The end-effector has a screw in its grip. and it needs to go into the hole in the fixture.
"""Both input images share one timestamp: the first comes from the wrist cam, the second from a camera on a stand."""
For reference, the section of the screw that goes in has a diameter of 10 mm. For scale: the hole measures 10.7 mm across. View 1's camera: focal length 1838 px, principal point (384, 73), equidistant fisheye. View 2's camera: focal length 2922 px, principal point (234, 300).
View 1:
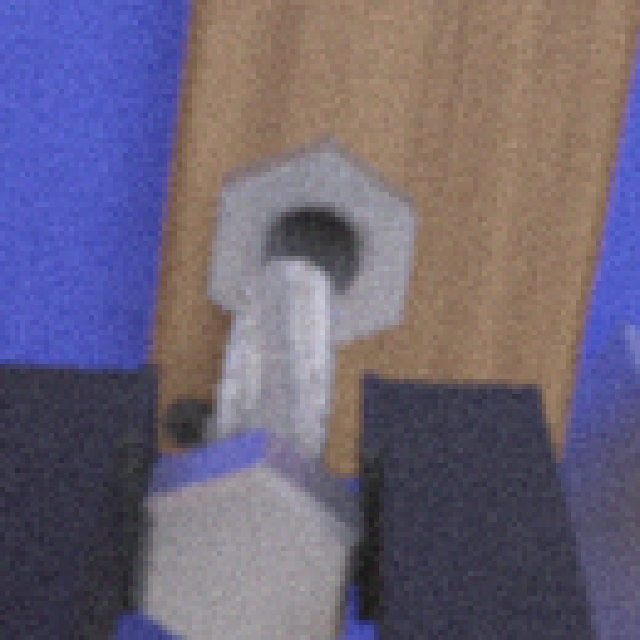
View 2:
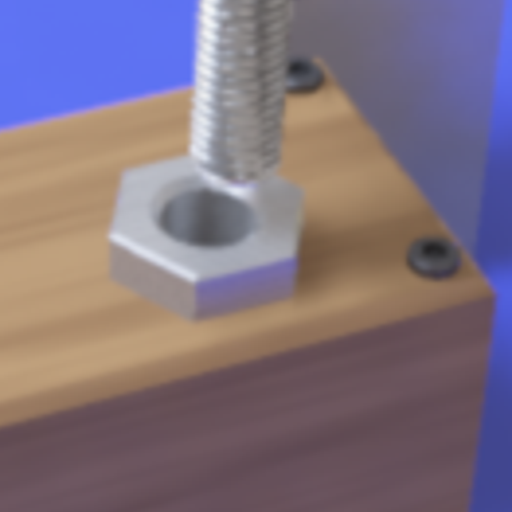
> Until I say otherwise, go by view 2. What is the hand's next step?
Move the screw 3 mm to the left. Then guide it straight in.
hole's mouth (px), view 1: (311, 259)
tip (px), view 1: (290, 304)
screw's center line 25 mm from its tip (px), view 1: (272, 405)
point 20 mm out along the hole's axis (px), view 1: (305, 332)
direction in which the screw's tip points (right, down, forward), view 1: [0.01, -0.23, 0.97]
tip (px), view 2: (236, 160)
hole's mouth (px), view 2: (208, 210)
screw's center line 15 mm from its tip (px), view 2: (242, 50)
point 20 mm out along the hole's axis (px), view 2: (215, 64)
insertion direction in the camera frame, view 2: [-0.04, 0.75, 0.66]
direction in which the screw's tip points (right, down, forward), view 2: [-0.05, 0.74, 0.68]
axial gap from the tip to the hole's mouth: 8 mm
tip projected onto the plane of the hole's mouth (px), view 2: (233, 214)
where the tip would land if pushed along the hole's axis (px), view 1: (292, 277)
